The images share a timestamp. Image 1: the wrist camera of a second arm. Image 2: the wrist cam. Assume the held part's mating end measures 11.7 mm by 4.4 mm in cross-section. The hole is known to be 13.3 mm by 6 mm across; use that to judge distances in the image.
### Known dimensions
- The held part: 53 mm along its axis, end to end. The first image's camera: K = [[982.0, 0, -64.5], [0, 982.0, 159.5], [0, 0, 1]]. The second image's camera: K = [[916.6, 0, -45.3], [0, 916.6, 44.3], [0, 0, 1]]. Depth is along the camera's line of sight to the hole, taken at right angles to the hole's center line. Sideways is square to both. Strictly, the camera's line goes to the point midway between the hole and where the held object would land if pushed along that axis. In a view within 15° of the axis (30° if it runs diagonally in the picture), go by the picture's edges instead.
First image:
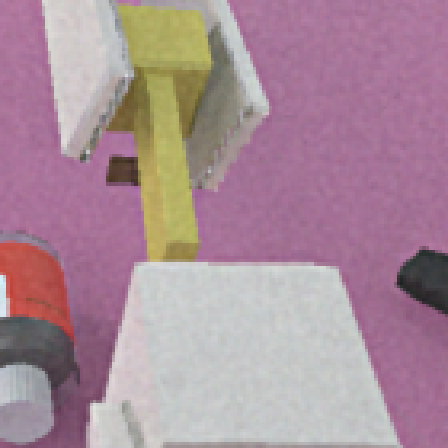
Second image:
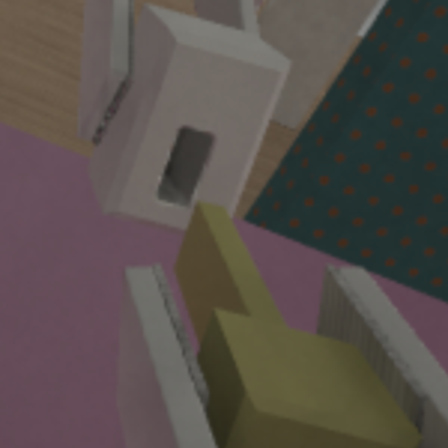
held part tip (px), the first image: [175, 270]
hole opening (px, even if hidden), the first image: [199, 366]
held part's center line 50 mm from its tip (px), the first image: [145, 51]
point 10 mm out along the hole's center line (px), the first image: [185, 300]
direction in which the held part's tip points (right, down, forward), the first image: [-0.07, 0.69, -0.72]
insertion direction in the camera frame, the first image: [-0.02, 0.71, -0.71]
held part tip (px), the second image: [199, 239]
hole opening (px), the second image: [185, 168]
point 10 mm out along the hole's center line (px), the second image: [200, 191]
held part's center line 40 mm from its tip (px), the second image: [270, 408]
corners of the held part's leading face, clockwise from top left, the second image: [196, 199], [226, 207], [201, 277], [172, 270]
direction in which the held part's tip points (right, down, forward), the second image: [0.07, -0.24, 0.97]
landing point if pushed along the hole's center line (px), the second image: [171, 190]
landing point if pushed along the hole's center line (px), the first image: [198, 385]

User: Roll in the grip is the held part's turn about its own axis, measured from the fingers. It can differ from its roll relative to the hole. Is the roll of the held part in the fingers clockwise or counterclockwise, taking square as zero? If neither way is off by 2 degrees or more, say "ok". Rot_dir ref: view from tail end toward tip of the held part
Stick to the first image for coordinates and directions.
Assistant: clockwise

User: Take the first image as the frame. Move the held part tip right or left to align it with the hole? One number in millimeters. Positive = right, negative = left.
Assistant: +0.5

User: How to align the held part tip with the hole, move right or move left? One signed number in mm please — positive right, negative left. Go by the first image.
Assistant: +0.5

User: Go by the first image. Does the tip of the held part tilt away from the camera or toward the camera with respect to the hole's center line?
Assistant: toward

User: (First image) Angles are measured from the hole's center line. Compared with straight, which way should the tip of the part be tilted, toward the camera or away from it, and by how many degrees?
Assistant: Away from the camera, 2°

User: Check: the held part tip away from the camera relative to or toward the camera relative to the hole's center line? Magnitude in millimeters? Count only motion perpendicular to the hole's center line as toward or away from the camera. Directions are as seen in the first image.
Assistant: away, 4.4 mm

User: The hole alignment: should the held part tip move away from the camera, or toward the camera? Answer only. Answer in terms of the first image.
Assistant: toward
